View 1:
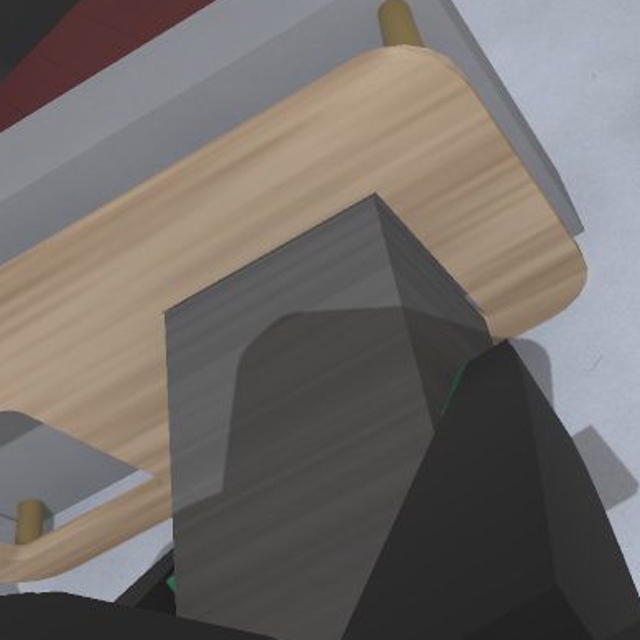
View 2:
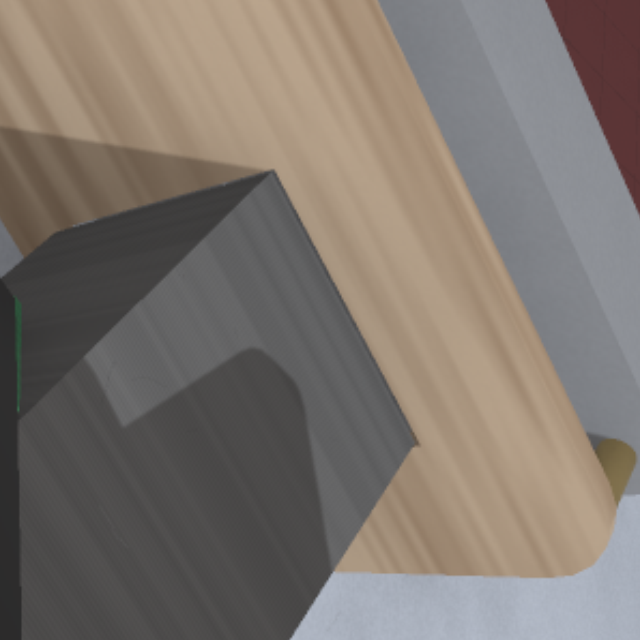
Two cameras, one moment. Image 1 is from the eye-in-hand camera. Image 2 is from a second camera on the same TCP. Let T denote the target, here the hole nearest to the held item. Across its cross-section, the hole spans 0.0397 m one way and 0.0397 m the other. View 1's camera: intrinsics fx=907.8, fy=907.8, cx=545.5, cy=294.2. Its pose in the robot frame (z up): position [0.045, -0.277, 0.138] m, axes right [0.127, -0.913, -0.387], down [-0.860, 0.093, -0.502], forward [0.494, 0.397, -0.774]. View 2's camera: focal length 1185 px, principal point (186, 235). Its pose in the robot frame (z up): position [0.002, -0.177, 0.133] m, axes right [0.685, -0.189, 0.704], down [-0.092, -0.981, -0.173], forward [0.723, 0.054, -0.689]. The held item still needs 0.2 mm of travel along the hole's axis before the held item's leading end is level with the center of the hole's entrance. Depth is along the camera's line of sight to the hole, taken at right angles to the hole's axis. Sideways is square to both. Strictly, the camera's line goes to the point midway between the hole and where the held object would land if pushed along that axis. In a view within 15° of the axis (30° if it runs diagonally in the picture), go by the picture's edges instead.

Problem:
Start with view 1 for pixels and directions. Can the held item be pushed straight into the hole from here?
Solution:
Yes. It's lined up and straight, so guide it straight in.
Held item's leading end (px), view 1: (337, 316)
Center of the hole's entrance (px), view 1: (338, 315)
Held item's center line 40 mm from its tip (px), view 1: (378, 523)
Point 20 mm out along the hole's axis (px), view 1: (357, 409)
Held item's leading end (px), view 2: (225, 331)
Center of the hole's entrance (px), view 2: (227, 332)
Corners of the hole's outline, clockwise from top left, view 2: (53, 230), (273, 168), (421, 446), (191, 460)
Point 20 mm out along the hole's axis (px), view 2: (140, 429)
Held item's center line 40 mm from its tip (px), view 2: (33, 546)
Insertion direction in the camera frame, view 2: [0.53, -0.52, 0.67]
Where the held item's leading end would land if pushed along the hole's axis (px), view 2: (226, 331)
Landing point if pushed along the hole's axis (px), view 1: (337, 316)
